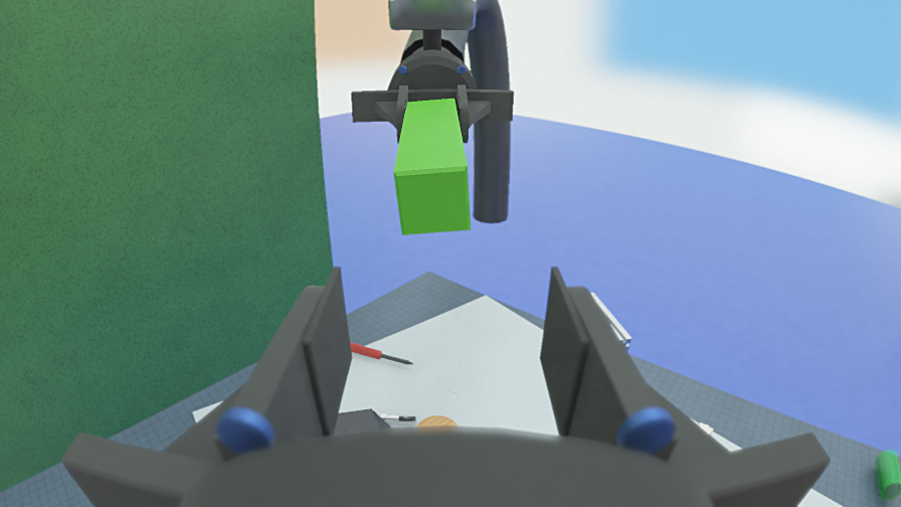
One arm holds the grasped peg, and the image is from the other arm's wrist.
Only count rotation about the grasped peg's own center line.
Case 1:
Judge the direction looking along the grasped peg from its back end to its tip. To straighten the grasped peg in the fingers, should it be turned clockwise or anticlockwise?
anticlockwise

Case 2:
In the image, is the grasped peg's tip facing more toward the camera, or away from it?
toward

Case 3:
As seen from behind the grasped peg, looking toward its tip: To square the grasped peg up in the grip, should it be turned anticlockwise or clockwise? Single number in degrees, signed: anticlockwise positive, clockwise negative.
4
